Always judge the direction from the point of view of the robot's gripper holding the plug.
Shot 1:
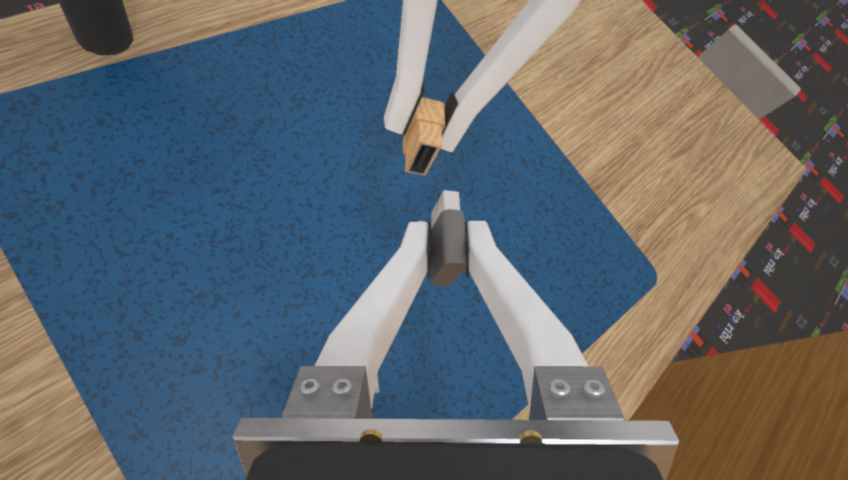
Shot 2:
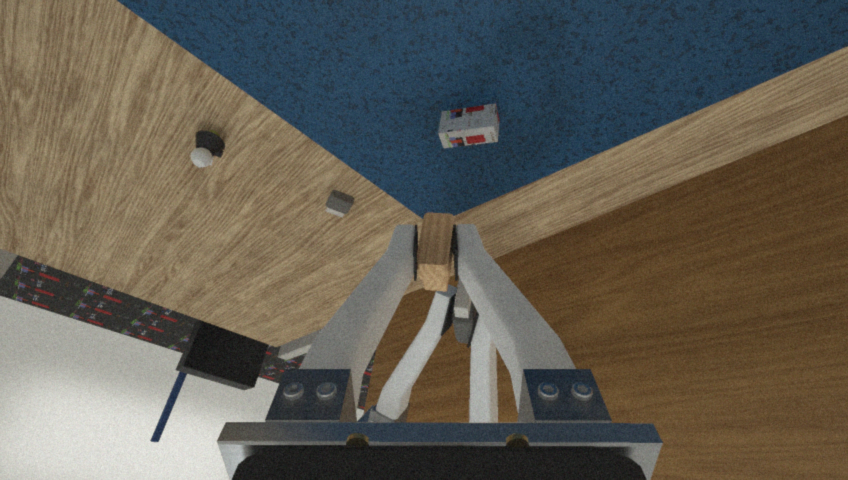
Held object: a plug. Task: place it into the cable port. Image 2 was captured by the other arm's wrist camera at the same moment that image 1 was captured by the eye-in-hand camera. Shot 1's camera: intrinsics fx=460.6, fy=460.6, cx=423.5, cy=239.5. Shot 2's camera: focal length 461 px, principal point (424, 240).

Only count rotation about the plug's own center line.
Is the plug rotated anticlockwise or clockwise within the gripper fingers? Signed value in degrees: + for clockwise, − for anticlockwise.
17
